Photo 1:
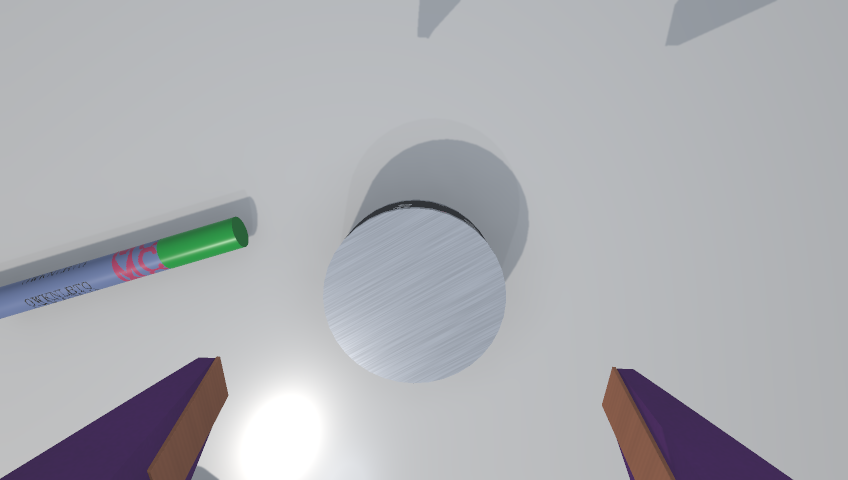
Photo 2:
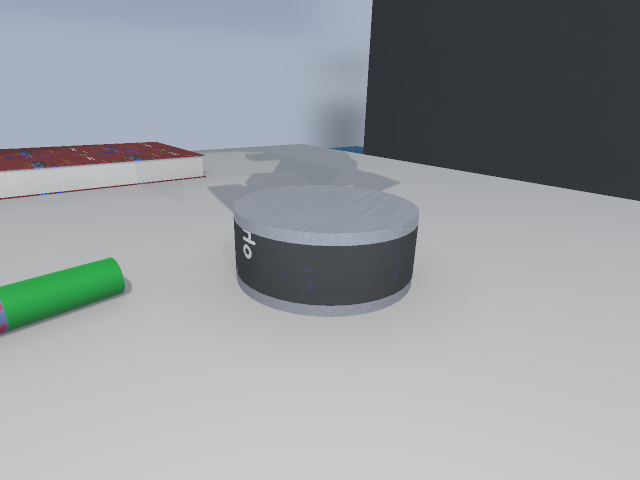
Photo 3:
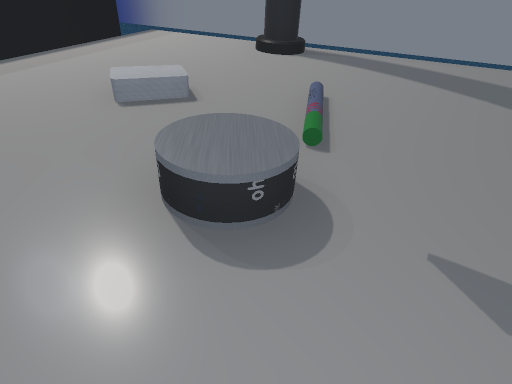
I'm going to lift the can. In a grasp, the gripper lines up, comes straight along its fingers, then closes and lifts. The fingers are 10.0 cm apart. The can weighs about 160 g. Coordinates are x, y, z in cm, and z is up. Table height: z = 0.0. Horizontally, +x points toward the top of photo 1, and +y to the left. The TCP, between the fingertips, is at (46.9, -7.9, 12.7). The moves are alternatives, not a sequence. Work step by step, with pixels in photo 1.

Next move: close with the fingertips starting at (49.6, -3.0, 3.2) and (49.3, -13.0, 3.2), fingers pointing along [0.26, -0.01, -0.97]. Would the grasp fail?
Open fingertips: (310, 220) and (530, 227)
Their height above the table: 3.2 cm
Way in: clear.
The fingers overlap it by 0.5 cm from their tips.
They meet a corner or a slope.
That's too steep for friction to hold.
Answer: Yes.

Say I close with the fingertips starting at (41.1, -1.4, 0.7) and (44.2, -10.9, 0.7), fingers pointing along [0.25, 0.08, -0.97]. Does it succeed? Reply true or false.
Open fingertips: (298, 367) and (475, 314)
Their height above the table: 0.7 cm
Way in: a finger hits the can at (486, 349).
Answer: false
